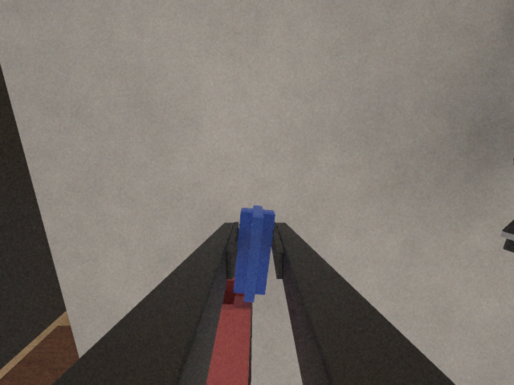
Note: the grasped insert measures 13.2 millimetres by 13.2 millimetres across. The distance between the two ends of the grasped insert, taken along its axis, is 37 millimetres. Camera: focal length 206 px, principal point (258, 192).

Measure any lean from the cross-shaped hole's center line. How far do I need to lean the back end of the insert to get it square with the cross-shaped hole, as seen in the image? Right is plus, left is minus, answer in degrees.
-4°

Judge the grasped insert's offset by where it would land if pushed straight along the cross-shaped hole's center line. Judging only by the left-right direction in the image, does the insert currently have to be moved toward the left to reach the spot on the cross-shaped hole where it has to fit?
Yes

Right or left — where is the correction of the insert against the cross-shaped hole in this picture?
Left

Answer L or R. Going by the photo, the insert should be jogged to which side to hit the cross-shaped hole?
L

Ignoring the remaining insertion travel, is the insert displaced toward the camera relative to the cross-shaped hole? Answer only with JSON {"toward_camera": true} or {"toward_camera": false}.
{"toward_camera": true}
